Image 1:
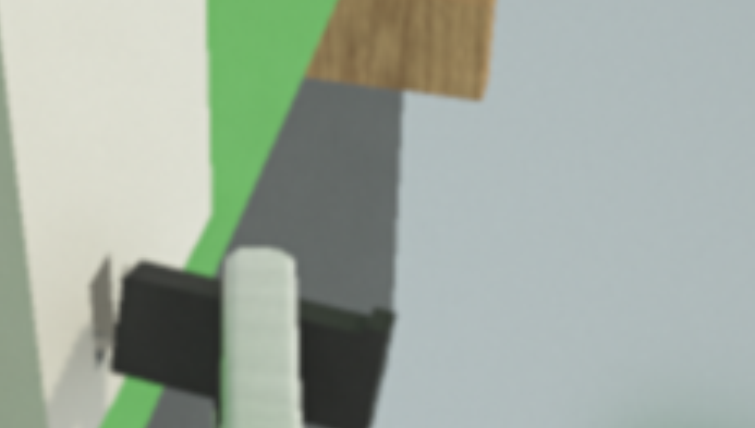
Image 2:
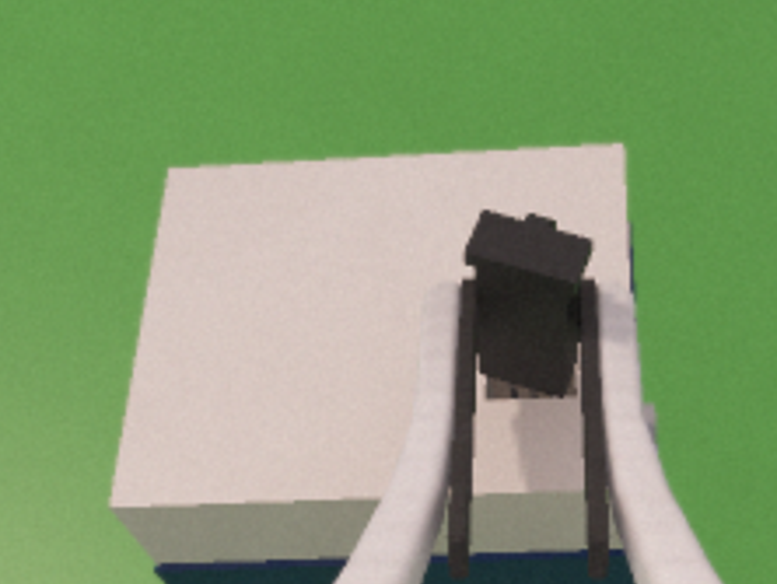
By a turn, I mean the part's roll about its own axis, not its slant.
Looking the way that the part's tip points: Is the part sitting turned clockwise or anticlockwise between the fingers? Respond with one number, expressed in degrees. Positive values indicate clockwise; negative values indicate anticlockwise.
18.9
